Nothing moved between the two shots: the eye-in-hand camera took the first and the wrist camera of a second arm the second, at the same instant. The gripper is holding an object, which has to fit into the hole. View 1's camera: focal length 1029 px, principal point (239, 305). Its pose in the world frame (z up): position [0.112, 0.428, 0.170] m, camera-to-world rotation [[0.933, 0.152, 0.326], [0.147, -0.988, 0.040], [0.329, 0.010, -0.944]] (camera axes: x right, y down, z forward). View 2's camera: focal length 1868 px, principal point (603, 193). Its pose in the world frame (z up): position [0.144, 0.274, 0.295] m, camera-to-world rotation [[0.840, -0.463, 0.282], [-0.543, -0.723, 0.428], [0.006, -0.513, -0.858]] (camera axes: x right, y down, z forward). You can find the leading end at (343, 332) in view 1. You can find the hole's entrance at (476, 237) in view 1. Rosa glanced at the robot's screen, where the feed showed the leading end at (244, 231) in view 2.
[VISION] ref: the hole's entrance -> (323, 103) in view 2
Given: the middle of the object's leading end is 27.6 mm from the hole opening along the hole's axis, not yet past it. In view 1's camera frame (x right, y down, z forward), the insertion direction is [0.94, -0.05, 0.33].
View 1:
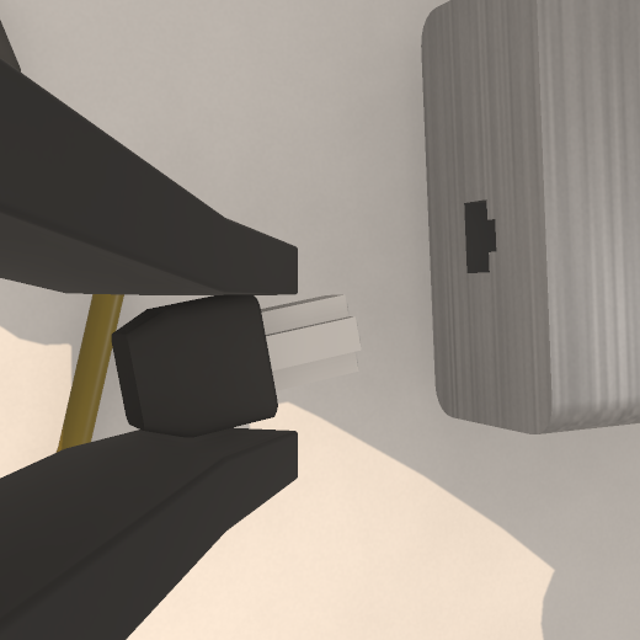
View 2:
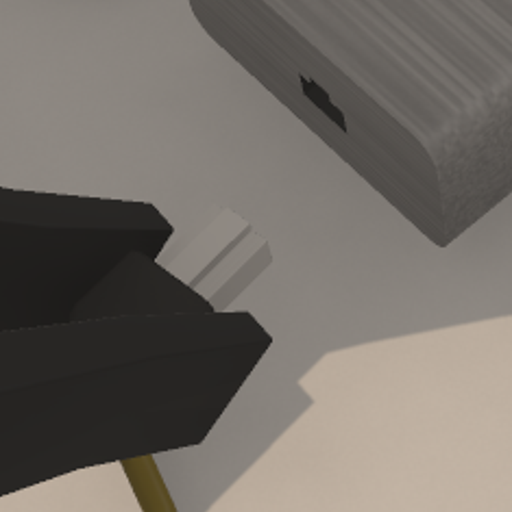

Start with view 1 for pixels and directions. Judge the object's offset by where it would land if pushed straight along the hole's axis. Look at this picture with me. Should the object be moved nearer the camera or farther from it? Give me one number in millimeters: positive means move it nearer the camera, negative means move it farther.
-5.7 mm
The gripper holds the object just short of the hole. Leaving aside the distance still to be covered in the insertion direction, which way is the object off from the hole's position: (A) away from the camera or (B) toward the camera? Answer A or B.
B
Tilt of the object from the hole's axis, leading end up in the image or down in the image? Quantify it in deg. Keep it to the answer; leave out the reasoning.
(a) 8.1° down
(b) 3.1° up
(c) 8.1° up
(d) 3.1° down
c
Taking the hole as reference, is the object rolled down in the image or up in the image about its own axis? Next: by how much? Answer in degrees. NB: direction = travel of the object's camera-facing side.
0.6° up
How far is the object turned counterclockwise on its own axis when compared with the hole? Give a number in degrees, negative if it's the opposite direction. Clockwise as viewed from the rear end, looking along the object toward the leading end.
0.6
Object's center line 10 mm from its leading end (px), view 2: (202, 273)
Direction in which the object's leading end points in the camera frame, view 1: [0.92, -0.19, 0.33]
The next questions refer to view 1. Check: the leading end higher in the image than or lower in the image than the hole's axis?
Lower
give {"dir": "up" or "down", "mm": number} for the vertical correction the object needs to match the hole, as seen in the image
{"dir": "up", "mm": 13.9}
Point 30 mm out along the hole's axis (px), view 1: (309, 243)
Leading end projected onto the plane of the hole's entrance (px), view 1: (500, 321)
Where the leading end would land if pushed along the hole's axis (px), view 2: (371, 132)
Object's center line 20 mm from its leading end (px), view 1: (220, 359)
